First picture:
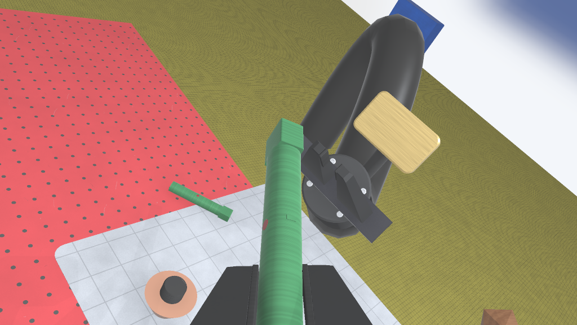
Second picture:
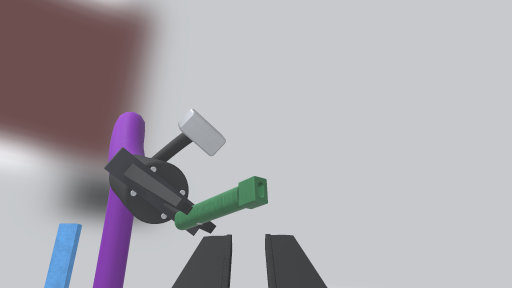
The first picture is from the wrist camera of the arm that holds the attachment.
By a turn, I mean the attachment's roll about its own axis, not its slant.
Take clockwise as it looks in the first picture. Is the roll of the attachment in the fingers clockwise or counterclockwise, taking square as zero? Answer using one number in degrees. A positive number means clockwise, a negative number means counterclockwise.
27
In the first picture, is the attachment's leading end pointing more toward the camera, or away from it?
Away
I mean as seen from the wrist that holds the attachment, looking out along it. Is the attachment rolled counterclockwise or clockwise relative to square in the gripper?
Clockwise
